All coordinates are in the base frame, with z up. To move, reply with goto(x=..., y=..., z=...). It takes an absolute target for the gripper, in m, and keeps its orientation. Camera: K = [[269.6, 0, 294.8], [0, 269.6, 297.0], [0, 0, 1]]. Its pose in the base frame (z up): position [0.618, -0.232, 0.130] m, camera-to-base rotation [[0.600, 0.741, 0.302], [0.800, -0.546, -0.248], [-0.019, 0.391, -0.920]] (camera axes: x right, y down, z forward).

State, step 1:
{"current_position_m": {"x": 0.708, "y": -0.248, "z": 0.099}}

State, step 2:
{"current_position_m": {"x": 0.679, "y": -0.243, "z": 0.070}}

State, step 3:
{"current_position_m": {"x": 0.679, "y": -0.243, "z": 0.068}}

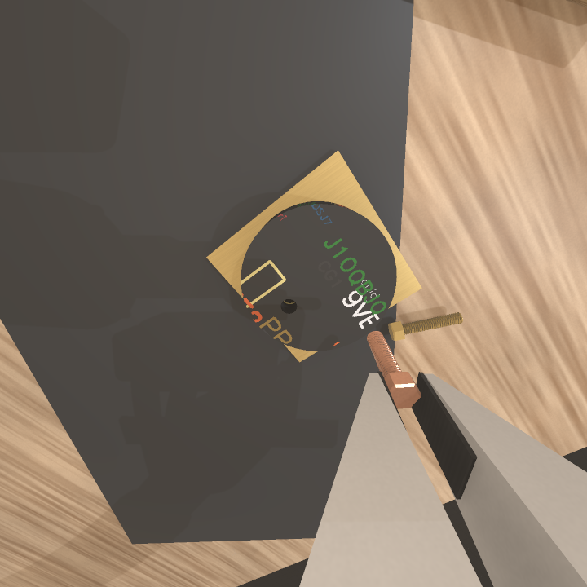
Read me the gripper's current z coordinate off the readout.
0.068 m
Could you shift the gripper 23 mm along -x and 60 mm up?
goto(x=0.656, y=-0.243, z=0.128)
